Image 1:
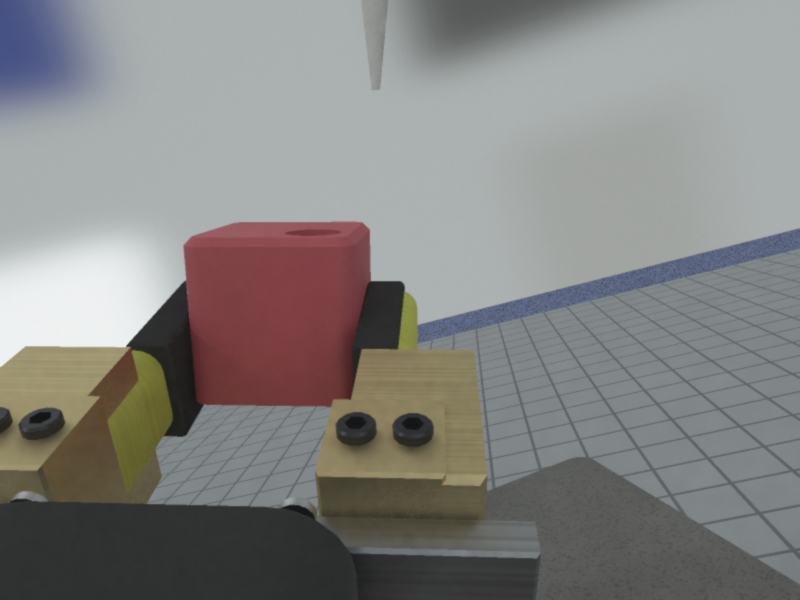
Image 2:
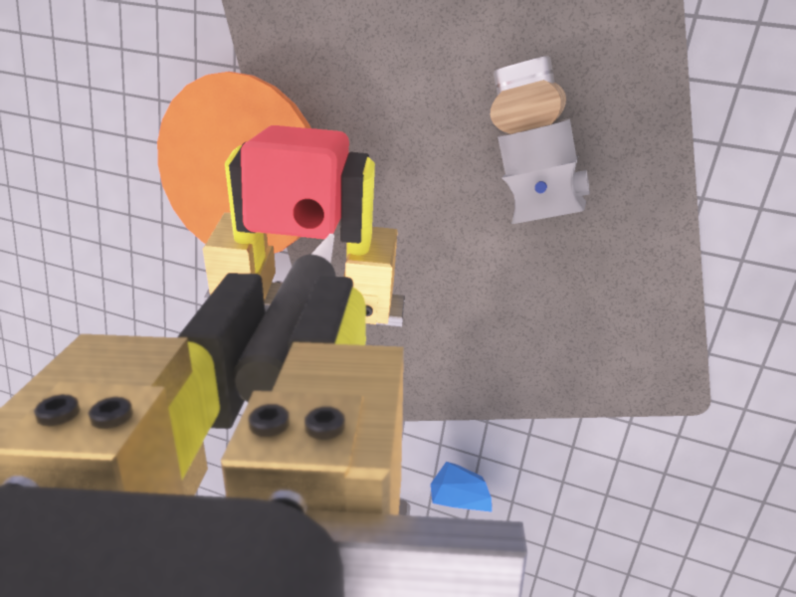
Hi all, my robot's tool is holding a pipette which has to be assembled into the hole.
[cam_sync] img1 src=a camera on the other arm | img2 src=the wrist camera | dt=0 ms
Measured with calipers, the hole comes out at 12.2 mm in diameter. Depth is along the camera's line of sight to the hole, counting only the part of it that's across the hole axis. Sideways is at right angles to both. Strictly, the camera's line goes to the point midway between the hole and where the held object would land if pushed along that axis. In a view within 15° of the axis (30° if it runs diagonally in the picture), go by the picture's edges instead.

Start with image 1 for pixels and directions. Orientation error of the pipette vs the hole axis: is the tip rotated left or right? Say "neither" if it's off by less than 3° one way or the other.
neither
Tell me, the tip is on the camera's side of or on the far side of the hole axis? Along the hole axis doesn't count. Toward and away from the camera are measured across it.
Far side
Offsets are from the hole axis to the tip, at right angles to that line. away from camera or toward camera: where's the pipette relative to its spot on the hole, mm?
away from camera, 1.0 mm
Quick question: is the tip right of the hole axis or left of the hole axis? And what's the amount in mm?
Right, 13.8 mm
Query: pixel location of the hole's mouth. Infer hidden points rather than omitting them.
[313, 232]
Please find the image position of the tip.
[375, 89]
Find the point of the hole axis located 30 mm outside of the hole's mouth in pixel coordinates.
[308, 84]
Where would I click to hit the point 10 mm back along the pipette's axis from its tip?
[375, 37]
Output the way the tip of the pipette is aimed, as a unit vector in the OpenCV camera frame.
[0.01, 0.97, 0.22]
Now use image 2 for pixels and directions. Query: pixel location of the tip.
[331, 236]
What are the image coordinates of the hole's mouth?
[308, 213]
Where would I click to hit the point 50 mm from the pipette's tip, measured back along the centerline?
[301, 301]
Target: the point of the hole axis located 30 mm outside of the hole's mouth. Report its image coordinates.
[291, 241]
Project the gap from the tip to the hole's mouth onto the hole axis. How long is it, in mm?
29.2 mm
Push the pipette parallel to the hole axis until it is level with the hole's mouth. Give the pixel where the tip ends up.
[344, 210]
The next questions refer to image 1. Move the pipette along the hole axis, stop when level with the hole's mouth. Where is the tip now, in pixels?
[378, 230]
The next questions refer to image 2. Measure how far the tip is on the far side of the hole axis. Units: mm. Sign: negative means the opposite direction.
-8.5
